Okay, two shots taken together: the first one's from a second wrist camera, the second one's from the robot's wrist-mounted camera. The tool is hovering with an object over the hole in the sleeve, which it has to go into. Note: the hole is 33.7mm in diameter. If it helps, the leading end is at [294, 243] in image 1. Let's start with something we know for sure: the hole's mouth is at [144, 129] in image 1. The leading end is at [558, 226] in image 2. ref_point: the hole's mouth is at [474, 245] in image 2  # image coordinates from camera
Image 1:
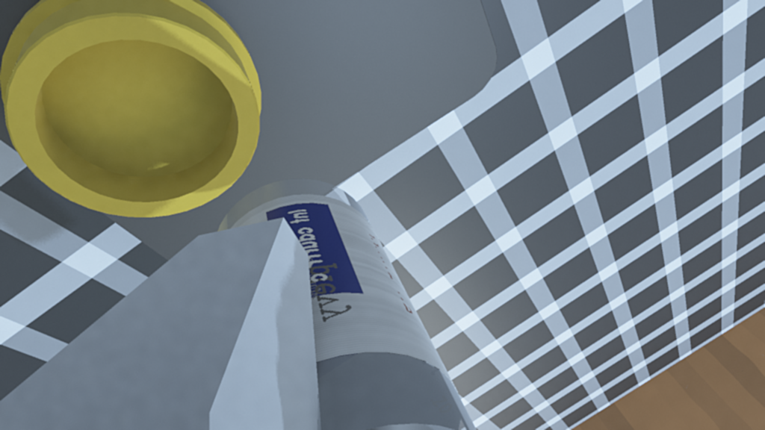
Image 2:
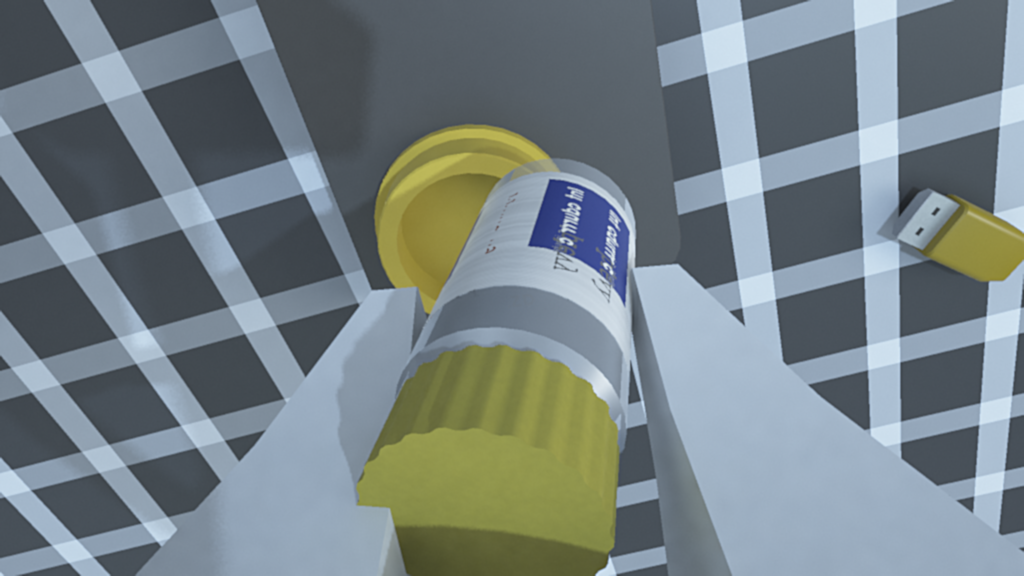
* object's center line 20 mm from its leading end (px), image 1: [313, 318]
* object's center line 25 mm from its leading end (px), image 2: [538, 305]
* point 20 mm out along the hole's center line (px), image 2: [472, 292]
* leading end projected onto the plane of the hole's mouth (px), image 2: [547, 169]
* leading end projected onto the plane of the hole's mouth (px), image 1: [265, 157]
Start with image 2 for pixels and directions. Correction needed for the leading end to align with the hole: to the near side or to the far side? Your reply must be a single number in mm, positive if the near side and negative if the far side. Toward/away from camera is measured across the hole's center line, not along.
-16.7
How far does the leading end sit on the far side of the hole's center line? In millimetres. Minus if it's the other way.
-16.7
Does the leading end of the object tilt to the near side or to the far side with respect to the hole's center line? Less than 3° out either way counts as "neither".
neither
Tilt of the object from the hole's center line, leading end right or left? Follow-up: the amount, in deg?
12° right
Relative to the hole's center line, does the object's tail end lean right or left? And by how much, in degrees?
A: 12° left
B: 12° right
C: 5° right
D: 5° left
A
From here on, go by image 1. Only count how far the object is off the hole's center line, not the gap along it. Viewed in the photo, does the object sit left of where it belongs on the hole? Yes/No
No
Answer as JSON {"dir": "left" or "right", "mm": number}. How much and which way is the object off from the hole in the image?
{"dir": "right", "mm": 21.1}
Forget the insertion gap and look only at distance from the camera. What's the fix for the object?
Move it toward the camera.
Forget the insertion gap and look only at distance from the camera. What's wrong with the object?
Too far from the camera.
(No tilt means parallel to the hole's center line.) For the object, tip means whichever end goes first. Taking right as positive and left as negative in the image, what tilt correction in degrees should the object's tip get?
-5°
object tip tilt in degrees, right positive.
5
